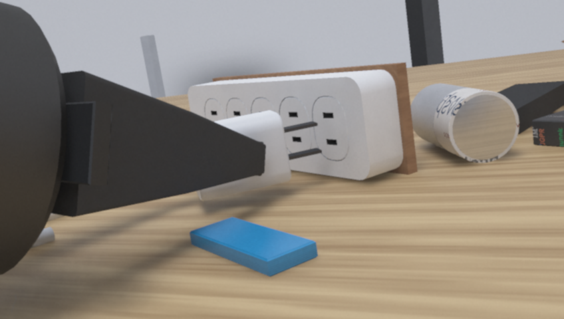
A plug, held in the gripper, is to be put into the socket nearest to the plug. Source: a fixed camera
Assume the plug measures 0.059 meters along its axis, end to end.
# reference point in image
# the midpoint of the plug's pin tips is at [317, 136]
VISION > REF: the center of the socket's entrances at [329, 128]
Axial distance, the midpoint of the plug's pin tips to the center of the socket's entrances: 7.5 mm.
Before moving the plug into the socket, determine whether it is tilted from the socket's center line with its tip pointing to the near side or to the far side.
near side
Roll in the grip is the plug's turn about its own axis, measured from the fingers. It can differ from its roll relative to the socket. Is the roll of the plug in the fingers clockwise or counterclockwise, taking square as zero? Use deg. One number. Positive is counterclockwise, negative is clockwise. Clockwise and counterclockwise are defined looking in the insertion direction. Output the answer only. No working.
1
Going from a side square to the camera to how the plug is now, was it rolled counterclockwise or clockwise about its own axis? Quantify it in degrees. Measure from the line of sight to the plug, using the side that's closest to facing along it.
12 degrees clockwise
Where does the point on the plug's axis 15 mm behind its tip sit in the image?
[286, 143]
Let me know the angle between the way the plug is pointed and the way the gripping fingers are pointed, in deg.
39
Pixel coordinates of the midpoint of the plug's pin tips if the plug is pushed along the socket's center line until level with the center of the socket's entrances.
[330, 133]
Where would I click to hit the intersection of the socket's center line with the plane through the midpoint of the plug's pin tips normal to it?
[317, 132]
